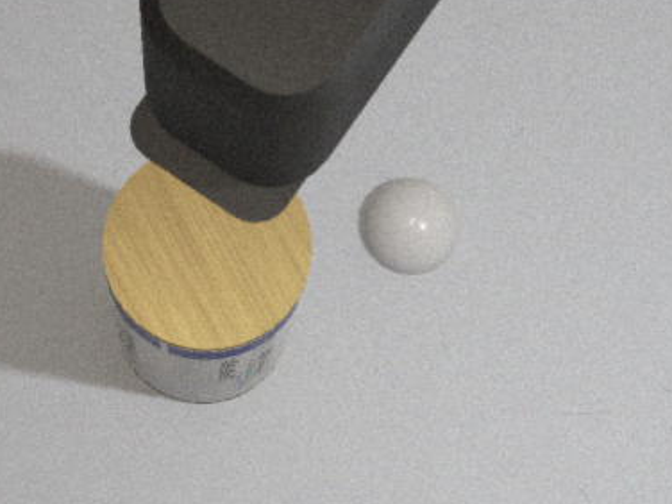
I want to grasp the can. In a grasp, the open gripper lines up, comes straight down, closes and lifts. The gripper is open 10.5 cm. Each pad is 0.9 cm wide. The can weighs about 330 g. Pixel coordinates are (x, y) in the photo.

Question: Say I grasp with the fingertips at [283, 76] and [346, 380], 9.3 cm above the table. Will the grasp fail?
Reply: Yes
